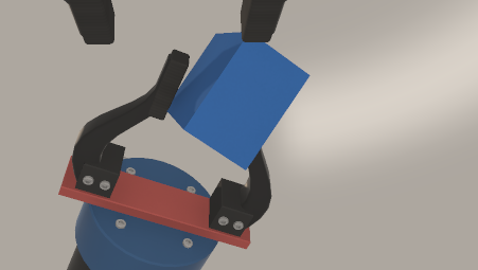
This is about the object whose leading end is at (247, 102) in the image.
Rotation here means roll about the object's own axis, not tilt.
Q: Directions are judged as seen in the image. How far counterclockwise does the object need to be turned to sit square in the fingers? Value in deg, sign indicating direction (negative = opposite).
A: 15
